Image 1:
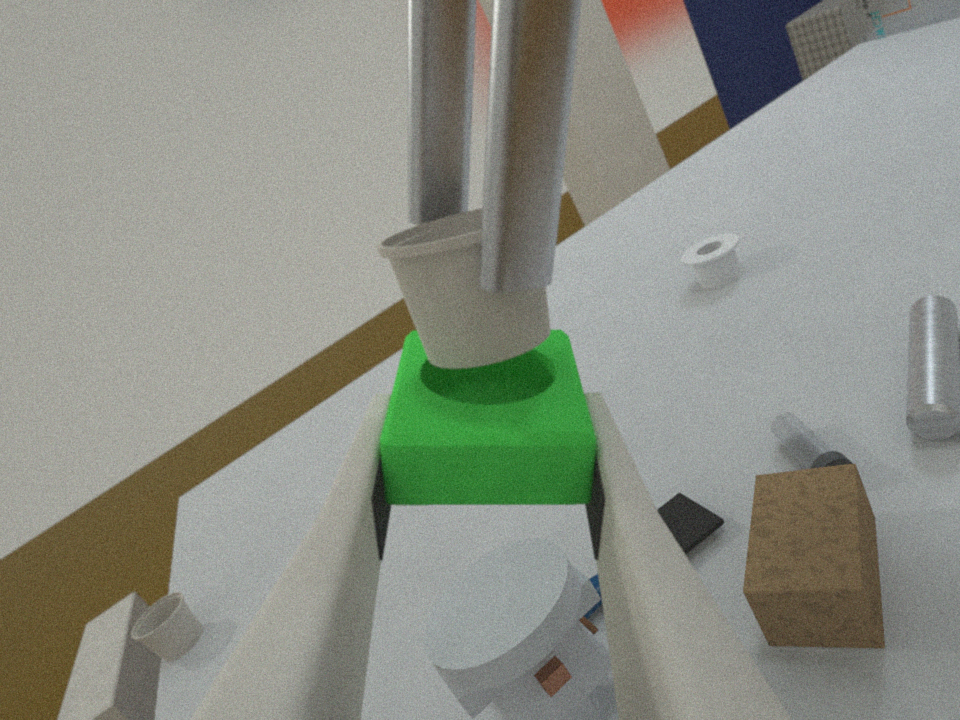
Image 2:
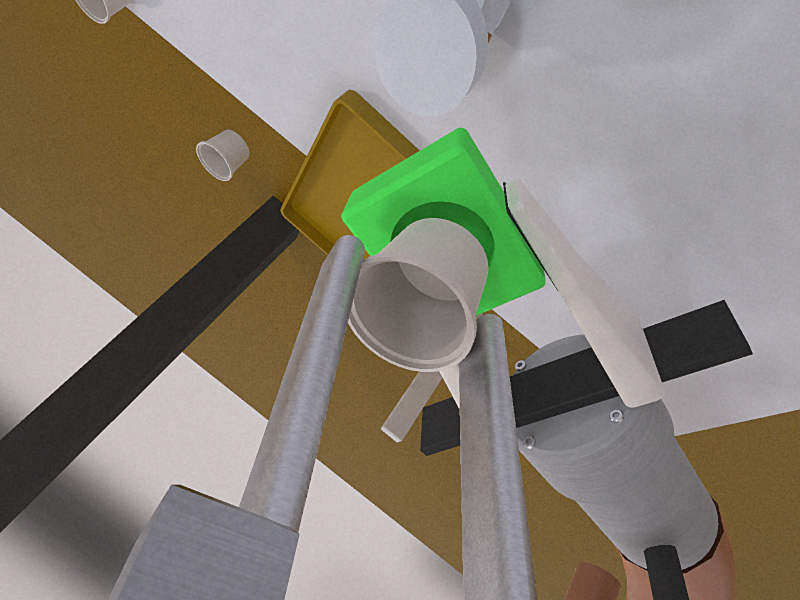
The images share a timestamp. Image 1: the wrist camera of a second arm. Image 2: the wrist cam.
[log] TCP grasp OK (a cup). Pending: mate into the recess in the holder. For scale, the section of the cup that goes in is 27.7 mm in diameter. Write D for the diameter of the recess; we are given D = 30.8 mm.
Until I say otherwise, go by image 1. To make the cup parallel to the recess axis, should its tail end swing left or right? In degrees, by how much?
Right, 13.1 degrees
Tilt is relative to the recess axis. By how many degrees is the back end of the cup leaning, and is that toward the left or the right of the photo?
13.1°, toward the left.
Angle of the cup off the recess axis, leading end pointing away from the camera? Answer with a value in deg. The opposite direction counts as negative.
-7.0
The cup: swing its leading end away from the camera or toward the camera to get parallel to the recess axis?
Away
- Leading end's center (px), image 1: (489, 342)
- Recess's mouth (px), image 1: (488, 370)
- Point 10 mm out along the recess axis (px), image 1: (487, 329)
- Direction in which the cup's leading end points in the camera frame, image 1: [0.23, 0.92, 0.32]
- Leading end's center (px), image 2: (440, 261)
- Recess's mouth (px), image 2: (441, 249)
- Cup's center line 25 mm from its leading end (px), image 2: (408, 313)
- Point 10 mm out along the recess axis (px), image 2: (439, 267)
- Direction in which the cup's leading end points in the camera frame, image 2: [0.38, -0.58, 0.72]
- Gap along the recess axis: 6.9 mm
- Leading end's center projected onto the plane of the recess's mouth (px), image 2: (442, 248)
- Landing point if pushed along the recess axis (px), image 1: (489, 370)
